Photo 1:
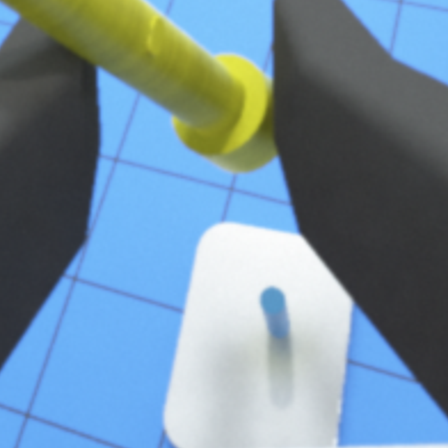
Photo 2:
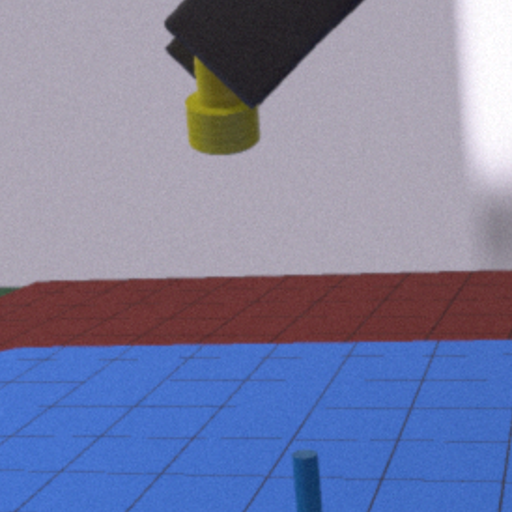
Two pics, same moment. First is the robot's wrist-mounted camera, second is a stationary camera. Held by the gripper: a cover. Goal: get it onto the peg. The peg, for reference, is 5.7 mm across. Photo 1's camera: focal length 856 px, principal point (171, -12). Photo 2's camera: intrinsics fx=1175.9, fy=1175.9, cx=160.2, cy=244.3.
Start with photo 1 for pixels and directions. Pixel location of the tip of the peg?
(272, 300)
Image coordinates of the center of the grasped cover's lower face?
(246, 124)
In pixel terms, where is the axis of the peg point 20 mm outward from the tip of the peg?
(267, 278)
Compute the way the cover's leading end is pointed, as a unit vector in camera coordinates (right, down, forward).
[0.50, 0.44, 0.74]
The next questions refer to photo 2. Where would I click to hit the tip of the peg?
(304, 453)
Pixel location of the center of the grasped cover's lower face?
(224, 139)
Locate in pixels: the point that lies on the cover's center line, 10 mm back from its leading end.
(221, 95)
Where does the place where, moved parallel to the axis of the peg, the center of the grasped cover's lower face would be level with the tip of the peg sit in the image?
(253, 458)
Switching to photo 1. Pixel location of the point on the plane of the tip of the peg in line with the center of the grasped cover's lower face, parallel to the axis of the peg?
(270, 246)
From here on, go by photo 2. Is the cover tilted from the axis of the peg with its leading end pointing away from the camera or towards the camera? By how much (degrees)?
Away, 22°
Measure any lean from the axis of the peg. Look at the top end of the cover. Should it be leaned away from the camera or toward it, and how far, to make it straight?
Away from the camera, 22 degrees
